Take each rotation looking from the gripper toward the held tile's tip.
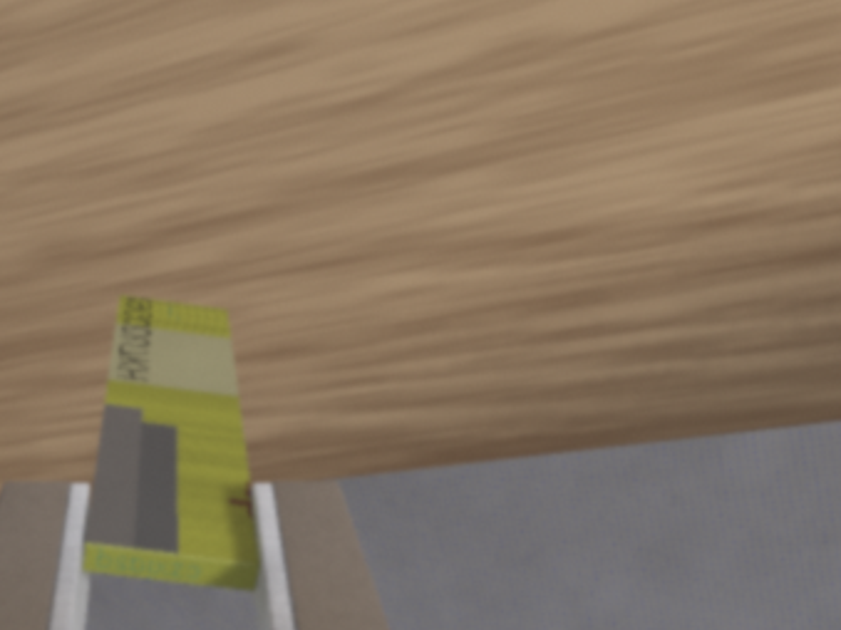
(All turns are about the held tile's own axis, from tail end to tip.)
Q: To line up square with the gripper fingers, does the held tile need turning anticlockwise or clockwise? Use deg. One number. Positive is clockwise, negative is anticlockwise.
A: -8
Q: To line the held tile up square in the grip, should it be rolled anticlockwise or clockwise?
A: anticlockwise
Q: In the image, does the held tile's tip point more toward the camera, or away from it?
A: away
